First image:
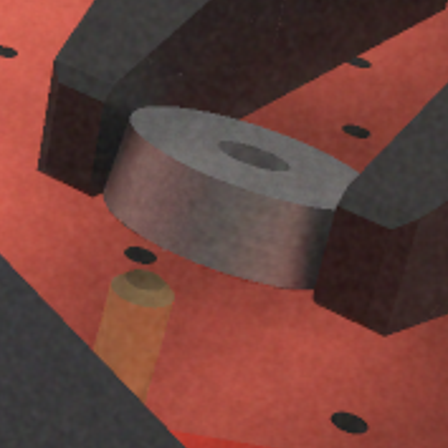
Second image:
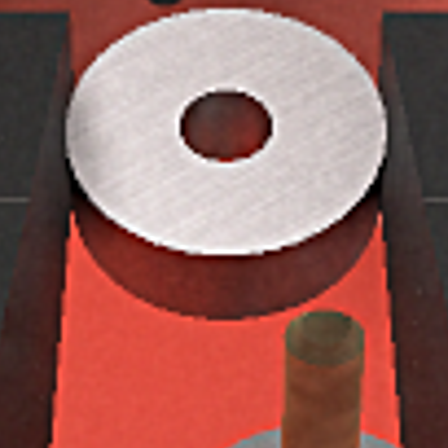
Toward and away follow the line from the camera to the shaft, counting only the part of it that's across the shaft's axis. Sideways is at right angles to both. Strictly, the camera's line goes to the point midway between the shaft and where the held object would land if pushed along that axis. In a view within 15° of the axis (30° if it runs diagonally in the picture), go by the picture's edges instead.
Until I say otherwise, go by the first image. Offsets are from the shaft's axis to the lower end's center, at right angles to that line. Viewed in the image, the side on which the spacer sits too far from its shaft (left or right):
Right

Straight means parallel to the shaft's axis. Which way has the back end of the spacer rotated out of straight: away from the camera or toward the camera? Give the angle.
Away from the camera, 11°

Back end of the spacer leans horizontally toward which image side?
Right

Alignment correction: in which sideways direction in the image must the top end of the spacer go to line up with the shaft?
Left

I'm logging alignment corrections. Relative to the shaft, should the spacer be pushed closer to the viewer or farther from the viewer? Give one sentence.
It should be pushed farther from the viewer.

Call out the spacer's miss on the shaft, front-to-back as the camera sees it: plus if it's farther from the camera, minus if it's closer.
-7 mm

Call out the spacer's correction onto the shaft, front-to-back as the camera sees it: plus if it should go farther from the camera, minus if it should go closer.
+7 mm
